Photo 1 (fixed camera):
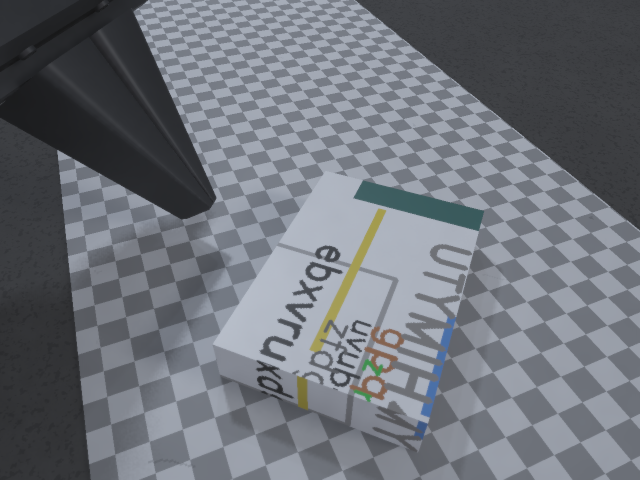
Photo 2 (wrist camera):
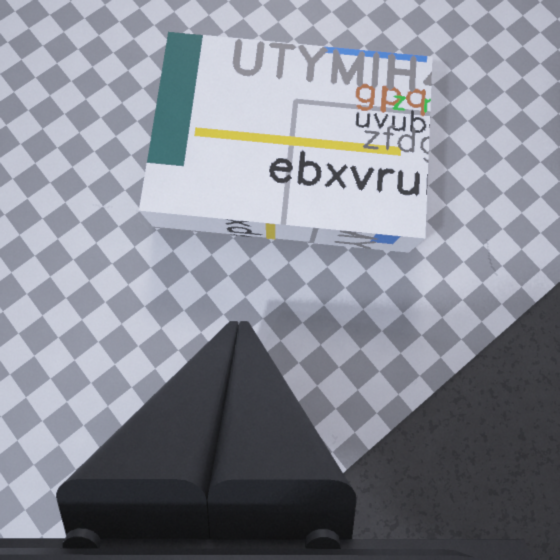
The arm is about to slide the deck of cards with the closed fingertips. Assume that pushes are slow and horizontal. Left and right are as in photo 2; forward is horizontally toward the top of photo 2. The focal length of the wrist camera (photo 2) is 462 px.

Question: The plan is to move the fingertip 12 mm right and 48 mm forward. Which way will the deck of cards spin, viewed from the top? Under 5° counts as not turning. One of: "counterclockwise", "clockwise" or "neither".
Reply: neither

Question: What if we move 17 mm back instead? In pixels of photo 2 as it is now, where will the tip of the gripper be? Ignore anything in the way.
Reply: [238, 407]

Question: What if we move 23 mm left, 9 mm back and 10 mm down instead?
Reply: [164, 374]

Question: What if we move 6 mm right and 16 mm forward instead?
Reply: [262, 288]
